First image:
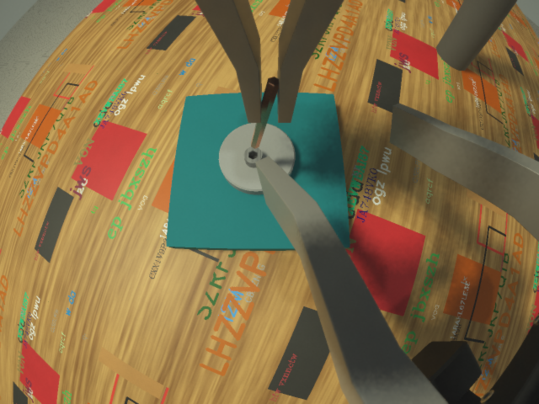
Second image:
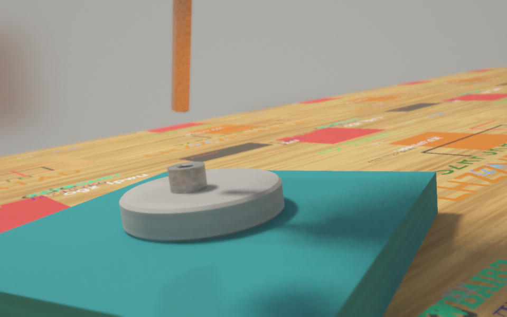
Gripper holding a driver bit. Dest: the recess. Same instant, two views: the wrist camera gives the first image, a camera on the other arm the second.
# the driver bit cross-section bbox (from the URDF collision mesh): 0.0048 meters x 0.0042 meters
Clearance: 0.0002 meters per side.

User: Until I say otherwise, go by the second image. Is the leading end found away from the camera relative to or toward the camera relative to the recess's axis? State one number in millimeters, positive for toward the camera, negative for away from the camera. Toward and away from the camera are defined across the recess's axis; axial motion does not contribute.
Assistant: 3

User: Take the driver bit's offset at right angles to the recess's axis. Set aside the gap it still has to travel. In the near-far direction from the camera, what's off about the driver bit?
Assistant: It's too near the camera.

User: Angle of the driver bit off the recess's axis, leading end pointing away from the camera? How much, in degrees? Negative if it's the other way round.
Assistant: 7

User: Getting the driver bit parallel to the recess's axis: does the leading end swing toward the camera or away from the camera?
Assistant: toward
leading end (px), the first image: (254, 145)
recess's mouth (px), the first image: (253, 154)
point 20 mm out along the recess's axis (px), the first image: (250, 137)
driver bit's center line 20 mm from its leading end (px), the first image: (260, 124)
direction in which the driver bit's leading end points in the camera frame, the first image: [-0.18, 0.25, 0.95]
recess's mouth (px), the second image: (186, 165)
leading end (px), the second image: (180, 110)
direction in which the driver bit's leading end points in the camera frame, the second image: [-0.06, 0.96, 0.27]
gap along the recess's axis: 16 mm
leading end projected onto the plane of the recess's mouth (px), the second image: (187, 167)
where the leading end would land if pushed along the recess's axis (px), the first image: (256, 157)

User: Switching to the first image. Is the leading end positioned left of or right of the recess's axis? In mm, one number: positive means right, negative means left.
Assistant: 2

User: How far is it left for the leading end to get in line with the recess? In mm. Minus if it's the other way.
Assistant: 2
